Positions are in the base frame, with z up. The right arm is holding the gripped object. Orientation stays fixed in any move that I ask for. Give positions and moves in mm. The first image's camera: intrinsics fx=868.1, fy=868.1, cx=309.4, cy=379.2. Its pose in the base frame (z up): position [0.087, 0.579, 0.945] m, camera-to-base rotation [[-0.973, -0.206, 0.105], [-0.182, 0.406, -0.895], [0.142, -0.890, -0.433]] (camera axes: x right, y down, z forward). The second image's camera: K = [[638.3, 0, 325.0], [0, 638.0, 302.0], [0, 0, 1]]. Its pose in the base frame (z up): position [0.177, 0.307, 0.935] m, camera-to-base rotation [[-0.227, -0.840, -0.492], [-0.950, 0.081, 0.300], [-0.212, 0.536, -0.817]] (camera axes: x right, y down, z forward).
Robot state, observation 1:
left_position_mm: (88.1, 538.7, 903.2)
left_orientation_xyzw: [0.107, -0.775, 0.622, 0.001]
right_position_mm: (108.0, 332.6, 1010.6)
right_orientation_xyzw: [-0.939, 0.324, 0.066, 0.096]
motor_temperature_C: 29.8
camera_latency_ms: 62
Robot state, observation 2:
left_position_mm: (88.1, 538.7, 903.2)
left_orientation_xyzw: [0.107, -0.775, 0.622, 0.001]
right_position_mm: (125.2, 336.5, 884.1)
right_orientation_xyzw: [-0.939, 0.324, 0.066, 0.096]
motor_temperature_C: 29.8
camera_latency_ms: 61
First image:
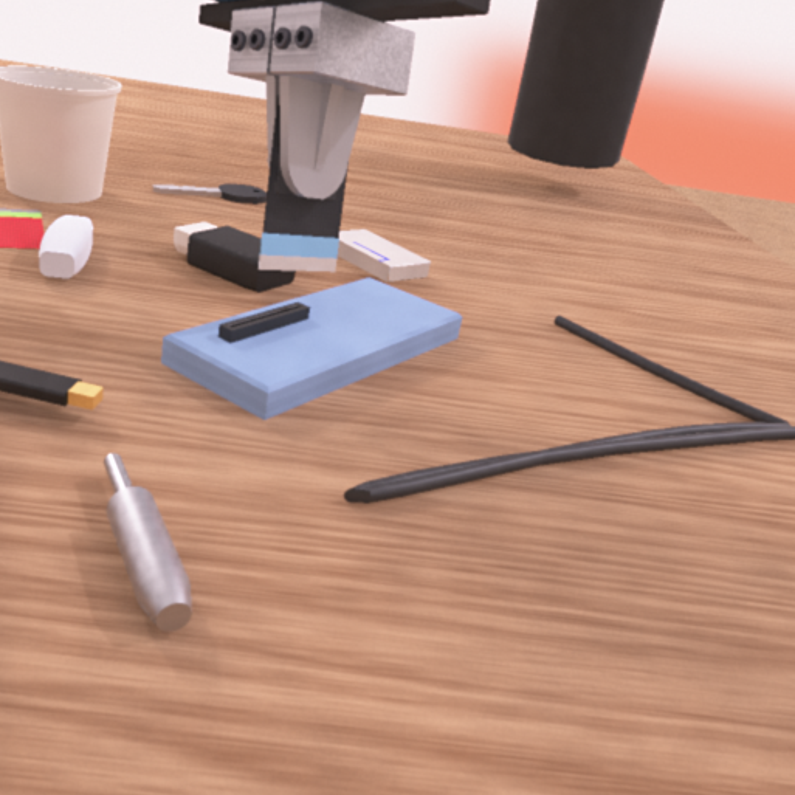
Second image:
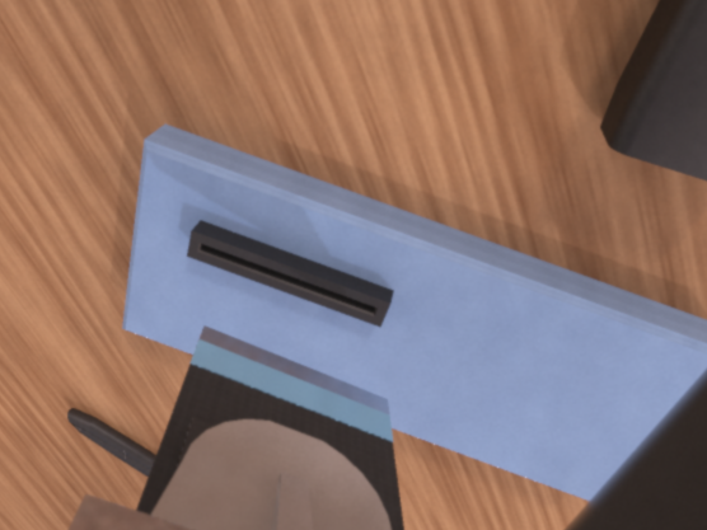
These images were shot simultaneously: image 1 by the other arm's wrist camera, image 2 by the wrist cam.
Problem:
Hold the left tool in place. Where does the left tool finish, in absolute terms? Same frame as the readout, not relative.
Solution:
(88.1, 538.7, 903.2)
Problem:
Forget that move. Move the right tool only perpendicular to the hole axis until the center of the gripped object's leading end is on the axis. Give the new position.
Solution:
(132.0, 340.3, 884.1)
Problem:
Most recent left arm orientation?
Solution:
[0.107, -0.775, 0.622, 0.001]
